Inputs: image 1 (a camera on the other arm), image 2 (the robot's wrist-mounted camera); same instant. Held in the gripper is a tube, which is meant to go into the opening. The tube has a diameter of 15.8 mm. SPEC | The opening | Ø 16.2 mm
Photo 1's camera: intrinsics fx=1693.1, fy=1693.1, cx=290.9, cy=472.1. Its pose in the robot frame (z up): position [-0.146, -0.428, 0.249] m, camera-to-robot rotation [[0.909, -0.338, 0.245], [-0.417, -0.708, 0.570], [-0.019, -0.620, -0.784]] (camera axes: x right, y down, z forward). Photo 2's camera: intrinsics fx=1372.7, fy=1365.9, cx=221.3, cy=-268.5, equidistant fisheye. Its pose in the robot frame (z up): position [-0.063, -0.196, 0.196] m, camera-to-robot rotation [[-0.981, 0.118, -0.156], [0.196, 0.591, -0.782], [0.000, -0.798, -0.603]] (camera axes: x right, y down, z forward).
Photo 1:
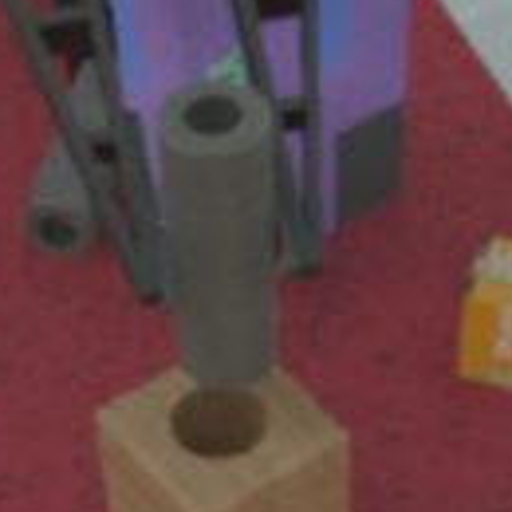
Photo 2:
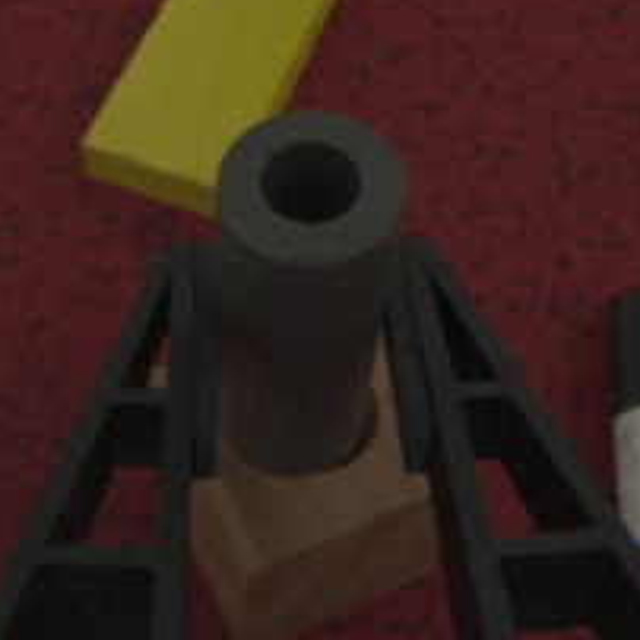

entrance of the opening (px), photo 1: [219, 420]
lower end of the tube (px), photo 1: [227, 352]
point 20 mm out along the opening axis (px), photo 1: [212, 335]
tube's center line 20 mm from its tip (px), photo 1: [222, 261]
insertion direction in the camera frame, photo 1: [0.02, 0.62, 0.78]
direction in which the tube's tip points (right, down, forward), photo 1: [0.01, 0.62, 0.78]
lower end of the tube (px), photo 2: [291, 413]
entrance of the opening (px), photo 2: [311, 413]
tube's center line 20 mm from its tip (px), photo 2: [298, 333]
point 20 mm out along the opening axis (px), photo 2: [321, 338]
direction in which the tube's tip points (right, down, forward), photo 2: [0.01, 0.80, 0.60]
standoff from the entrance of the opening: 10.4 mm
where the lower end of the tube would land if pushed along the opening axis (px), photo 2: [287, 448]
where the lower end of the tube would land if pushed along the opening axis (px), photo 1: [231, 395]

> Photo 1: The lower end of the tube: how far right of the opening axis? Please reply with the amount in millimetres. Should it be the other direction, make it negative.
2.2

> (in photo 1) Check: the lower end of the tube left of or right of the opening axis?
right

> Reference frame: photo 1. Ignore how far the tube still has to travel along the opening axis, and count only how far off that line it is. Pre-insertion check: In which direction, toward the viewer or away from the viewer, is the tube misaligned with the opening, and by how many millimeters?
Away from the viewer, 5.1 mm

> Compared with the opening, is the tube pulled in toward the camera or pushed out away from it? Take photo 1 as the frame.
Pushed out
